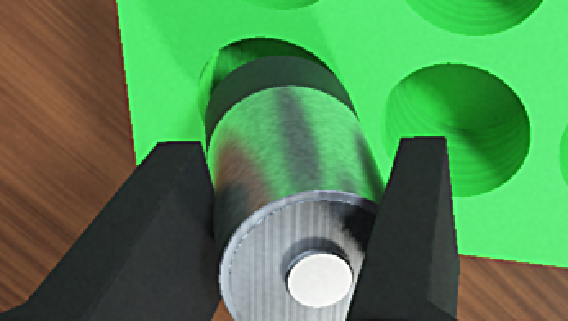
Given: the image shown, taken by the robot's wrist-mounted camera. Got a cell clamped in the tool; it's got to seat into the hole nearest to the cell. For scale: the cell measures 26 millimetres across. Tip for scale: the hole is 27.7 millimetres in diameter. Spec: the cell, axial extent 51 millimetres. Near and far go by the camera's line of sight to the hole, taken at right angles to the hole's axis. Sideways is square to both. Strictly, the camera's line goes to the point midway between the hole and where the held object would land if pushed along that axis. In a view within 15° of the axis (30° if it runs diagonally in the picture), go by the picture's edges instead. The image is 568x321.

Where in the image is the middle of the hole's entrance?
x=274, y=108

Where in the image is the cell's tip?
x=281, y=124

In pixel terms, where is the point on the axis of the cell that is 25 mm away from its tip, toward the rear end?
x=297, y=190

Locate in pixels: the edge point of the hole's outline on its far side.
x=244, y=164

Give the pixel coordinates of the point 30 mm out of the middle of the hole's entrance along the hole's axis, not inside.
x=224, y=198

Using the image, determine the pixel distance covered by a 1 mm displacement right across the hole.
5.8

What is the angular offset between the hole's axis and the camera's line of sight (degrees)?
32

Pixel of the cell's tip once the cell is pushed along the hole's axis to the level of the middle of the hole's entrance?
x=287, y=112

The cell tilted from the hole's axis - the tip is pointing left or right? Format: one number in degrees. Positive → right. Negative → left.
-16

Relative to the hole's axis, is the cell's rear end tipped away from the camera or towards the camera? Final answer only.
towards

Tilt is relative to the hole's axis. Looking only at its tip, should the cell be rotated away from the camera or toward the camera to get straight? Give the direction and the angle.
Toward the camera, 13°

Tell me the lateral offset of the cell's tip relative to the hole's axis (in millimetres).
2.5
